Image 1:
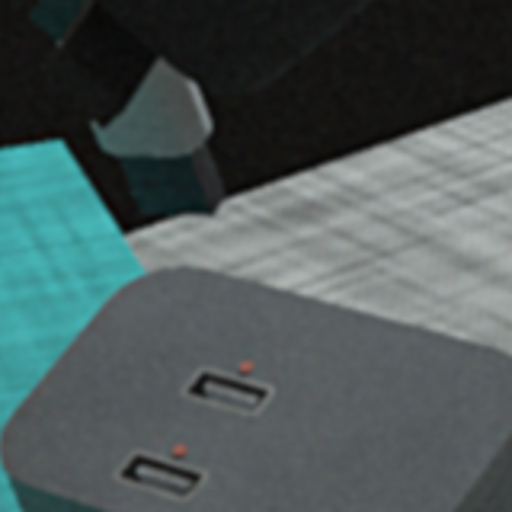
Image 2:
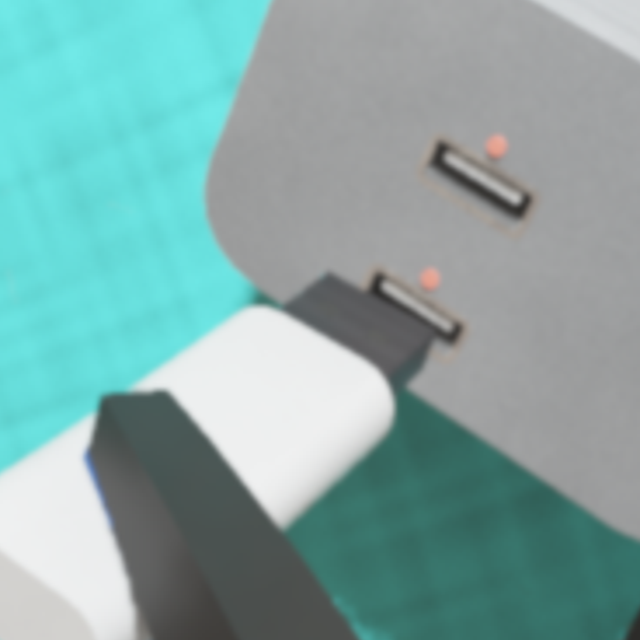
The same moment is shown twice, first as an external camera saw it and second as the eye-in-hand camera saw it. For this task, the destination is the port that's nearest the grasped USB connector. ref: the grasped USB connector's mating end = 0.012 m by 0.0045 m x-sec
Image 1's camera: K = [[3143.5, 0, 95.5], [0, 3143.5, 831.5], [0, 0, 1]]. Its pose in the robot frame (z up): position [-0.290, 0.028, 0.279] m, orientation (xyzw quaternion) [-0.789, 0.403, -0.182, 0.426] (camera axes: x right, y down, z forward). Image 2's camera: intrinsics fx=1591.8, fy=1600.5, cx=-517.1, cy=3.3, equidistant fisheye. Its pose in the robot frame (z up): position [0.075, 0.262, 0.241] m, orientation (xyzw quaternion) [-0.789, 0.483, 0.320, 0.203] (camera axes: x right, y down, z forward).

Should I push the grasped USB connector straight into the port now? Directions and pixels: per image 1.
Not yet. Tilt the grasped USB connector's rear end 3° right and 5° closer to the camera, pivoting on its leading end. Roll it 9° clockwise, as seen from its rear end. Move the grasped USB connector 2.4 mm left and 1.2 mm closer to the camera. Then push it straight in.
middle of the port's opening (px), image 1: x=227, y=392
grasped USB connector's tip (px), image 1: x=184, y=206
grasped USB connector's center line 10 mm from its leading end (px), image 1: x=161, y=149
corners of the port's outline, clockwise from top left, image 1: x=203, y=371, x=270, y=391, x=252, y=413, x=185, y=393
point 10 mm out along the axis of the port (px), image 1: x=211, y=343
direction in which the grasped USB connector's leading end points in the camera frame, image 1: [0.34, 0.65, 0.68]
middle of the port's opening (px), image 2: x=477, y=185
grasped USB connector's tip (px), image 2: x=375, y=320
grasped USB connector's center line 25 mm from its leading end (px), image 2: x=229, y=440
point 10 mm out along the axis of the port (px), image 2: x=447, y=224
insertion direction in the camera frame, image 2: [0.77, -0.30, 0.56]
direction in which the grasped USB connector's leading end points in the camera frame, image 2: [0.83, -0.23, 0.50]
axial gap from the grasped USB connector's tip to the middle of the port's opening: 34.7 mm
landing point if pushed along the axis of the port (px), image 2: x=493, y=170
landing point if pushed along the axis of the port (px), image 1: x=241, y=381
